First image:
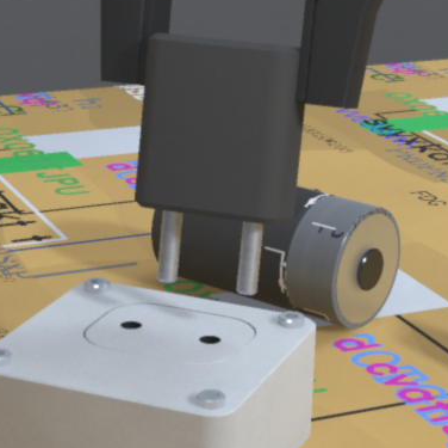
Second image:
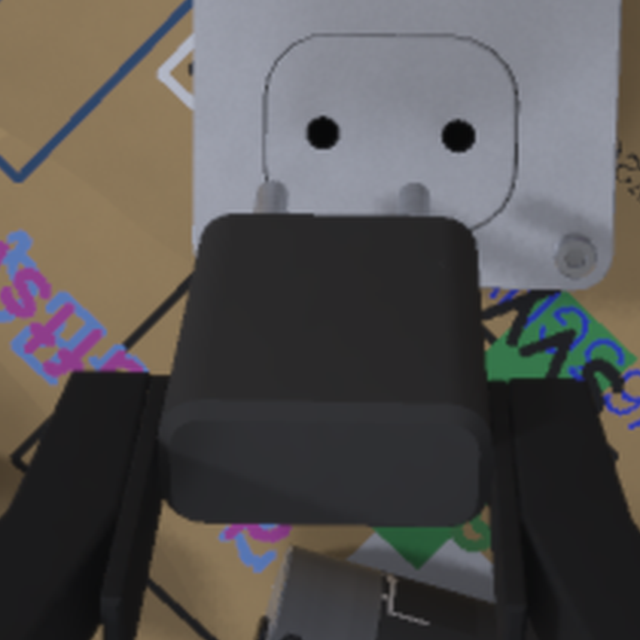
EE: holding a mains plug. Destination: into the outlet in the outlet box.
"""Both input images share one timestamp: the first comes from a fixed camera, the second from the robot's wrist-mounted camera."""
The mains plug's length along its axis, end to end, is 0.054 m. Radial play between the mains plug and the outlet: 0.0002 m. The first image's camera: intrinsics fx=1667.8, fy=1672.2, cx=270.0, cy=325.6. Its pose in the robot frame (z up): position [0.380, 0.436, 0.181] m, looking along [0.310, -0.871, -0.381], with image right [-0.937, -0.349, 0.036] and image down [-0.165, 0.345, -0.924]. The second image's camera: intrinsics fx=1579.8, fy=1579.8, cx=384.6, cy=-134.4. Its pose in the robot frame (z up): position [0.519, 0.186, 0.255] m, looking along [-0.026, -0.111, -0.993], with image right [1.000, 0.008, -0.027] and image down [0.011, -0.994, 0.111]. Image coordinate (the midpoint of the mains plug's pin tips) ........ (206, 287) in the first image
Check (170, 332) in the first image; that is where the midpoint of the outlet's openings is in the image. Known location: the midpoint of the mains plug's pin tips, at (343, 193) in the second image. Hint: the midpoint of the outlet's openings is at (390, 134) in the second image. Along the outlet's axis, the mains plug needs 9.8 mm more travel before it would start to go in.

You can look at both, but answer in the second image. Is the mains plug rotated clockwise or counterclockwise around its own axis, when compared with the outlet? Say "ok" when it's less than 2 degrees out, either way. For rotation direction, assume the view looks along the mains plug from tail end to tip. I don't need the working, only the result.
ok
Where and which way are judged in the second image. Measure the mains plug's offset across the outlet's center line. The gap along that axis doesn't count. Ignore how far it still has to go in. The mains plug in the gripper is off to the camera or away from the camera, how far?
Away from the camera, 6.1 mm.
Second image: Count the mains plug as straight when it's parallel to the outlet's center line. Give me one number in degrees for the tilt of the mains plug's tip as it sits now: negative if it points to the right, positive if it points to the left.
+3°
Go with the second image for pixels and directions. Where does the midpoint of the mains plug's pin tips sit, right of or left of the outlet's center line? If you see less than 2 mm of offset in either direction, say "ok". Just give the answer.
Left
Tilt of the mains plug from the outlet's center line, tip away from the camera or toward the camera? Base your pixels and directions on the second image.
Toward
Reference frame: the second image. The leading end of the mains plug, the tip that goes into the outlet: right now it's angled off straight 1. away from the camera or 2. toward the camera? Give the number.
2
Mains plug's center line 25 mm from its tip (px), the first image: (217, 173)
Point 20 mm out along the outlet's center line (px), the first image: (171, 246)
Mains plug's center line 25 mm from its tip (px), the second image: (335, 305)
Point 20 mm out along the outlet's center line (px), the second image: (386, 178)
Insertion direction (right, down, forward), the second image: [0.03, -0.11, 0.99]
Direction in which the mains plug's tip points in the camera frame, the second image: [0.01, -0.34, 0.94]
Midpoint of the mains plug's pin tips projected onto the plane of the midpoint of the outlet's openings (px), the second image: (347, 171)
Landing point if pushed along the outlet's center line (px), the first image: (205, 328)
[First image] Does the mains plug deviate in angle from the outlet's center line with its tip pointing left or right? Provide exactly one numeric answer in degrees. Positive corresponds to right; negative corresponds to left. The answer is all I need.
-4
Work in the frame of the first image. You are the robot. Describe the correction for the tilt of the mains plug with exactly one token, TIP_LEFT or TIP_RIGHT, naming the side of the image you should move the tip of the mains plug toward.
TIP_RIGHT
